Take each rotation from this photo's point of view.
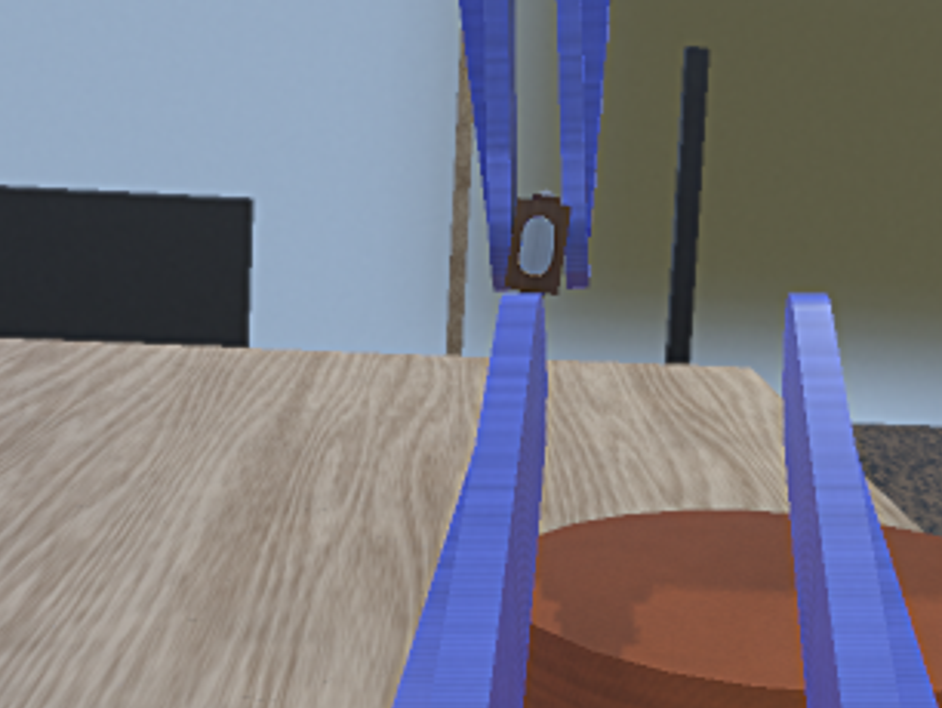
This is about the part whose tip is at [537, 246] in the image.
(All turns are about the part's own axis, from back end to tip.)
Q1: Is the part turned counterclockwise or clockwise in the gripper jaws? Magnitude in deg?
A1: clockwise, 11 degrees
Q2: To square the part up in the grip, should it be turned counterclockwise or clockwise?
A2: counterclockwise
